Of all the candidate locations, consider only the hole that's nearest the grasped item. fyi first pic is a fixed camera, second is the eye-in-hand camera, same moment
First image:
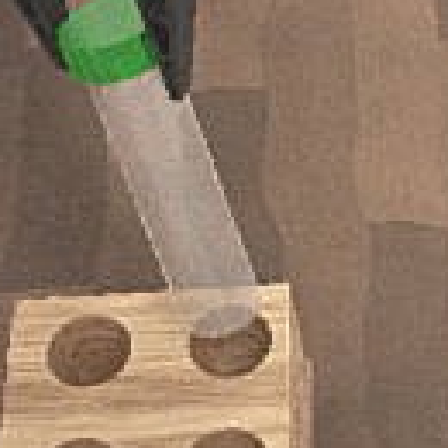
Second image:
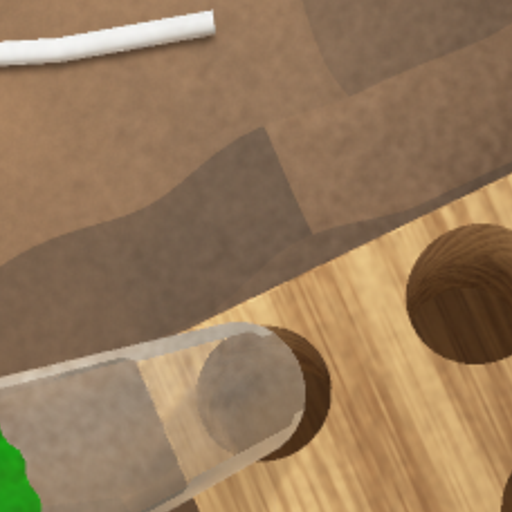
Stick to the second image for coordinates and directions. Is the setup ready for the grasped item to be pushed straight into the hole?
Not yet. Tilt the grasped item's rear end 13° right and 17° up in the image, pivoting on its tip. Move the grasped item 2.6 mm right and 1.4 mm up in the image. Then slide it straight in.
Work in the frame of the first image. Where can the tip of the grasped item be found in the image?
(224, 313)
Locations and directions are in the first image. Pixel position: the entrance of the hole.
(230, 341)
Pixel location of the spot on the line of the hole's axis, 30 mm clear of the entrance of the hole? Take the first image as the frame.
(216, 291)
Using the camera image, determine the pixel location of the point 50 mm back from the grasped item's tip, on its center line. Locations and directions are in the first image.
(176, 189)
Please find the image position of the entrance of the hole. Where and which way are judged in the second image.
(263, 393)
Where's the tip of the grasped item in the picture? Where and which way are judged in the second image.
(241, 390)
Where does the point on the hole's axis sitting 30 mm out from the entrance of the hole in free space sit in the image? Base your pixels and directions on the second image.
(241, 366)
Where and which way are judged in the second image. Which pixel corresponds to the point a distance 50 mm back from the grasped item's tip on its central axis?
(122, 438)
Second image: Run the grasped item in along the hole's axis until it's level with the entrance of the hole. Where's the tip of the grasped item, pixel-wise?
(250, 400)
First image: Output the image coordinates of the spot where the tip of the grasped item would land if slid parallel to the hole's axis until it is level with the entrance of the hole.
(229, 334)
